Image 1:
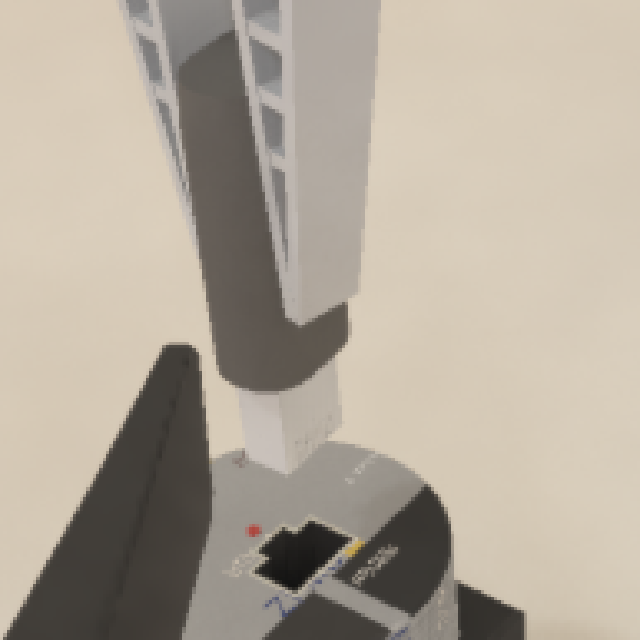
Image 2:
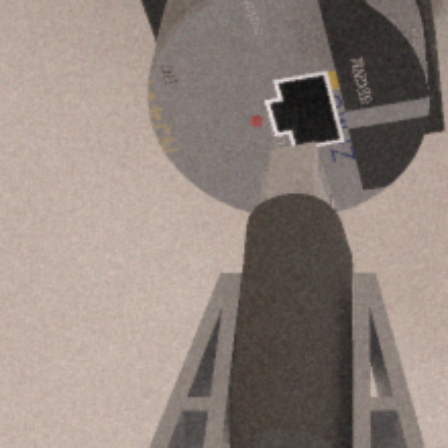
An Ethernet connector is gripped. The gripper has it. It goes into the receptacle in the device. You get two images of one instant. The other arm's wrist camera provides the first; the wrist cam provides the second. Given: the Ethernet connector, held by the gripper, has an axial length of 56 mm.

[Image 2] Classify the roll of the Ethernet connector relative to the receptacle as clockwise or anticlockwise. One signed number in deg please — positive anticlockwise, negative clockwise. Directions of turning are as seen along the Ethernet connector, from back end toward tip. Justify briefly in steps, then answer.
Across its tip, its midline runs from (274, 182) to (332, 171)
Matched to the receptacle, that would run from (273, 181) to (332, 171)
So it's rolled about 2° anticlockwise
Final answer: 2

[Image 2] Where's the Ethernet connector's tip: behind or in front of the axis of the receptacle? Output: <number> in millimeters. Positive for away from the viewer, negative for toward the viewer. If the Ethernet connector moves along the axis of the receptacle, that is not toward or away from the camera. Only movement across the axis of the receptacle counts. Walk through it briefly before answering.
Image 2: tip at (303, 176), receptacle at (309, 111)
Image 1: tip at (295, 442), receptacle at (303, 555)
Let g be the gap along the axis, d the offset away from image 2's camera, and s the offset to the right in image 2
s ≈ -0.5 mm
In image 2 it looks 9.4 mm out along the axis: 0.56 g + 0.83 d = 9.4
In image 1 it looks 14.6 mm out along the axis: 0.73 g - 0.35 d - 0.59 s = 14.6
Solving: g = 18.9 mm, d = -1.4 mm
Final answer: -1.4

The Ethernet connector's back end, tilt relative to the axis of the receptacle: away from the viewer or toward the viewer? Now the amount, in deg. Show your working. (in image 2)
Tip at (303, 176)
50 mm back along its center line: (292, 440)
If it were straight, that would be at (289, 440)
The difference has a component of 0.5 px toward the viewer
At about 5.62 px/mm, that's 0.5 / 5.62 = 0.1 mm
Its back end leans asin(0.1 / 50) = 0° that way
Final answer: 0 degrees

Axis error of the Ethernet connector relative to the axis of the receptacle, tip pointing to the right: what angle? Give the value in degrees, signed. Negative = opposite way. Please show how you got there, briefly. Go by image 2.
Tip at (303, 176)
50 mm back along its center line: (292, 440)
If it were straight, that would be at (289, 440)
The difference has a component of 3.1 px to the right
At about 8.69 px/mm, that's 3.1 / 8.69 = 0.4 mm
Its back end leans asin(0.4 / 50) = 0° that way
Final answer: 0
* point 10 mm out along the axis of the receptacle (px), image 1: (295, 500)
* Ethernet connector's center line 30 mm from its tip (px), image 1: (271, 251)
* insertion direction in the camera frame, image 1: [0.02, 0.76, 0.65]
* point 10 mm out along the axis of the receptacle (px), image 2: (308, 148)
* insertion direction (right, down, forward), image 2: [0.00, -0.69, 0.72]
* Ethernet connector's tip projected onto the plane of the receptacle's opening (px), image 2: (306, 103)
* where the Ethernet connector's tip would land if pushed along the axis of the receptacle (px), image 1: (309, 548)
